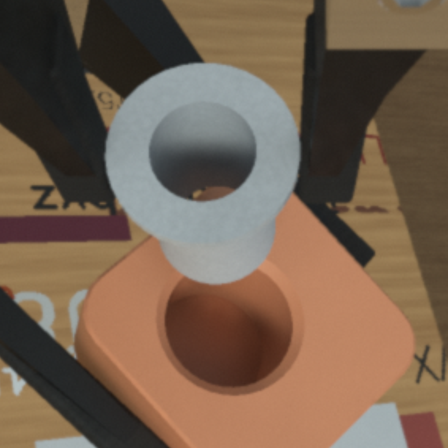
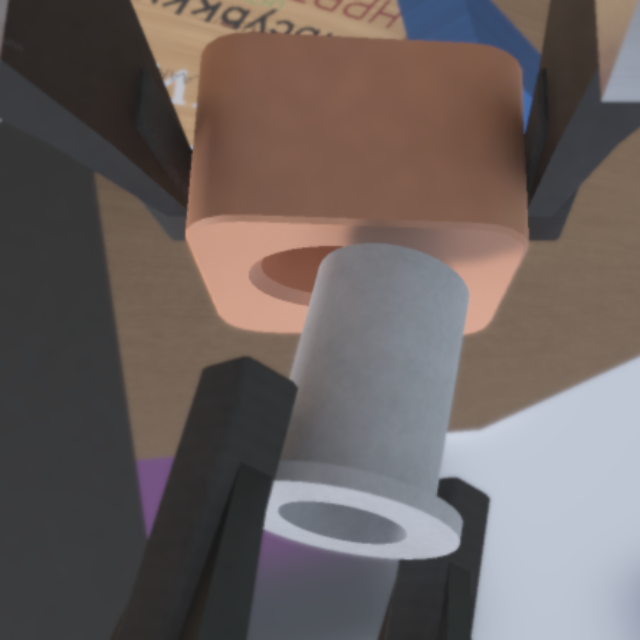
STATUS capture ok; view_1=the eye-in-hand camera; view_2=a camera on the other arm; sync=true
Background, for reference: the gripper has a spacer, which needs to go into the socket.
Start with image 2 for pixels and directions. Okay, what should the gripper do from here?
Swing the spacer's tail end 10.4° to the right and 10.3° further from the camera, pivoting on its tip. Move the spacer 6.8 mm to the left and 11.9 mm further from the camera. Then push it straight in.
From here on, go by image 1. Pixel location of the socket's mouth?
(231, 320)
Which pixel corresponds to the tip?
(216, 227)
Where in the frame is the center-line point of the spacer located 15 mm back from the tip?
(210, 191)
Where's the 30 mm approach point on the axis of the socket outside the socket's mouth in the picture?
(280, 264)
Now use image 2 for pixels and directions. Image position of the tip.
(393, 287)
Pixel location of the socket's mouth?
(339, 280)
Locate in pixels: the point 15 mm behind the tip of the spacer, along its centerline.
(368, 402)
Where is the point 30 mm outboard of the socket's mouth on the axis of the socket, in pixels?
(332, 511)
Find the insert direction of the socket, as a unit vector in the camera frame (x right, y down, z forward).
[0.00, -0.95, 0.30]
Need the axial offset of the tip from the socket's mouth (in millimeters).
5.1
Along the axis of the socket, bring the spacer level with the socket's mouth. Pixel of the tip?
(394, 247)
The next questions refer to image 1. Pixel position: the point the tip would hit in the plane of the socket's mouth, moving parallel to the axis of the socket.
(210, 238)
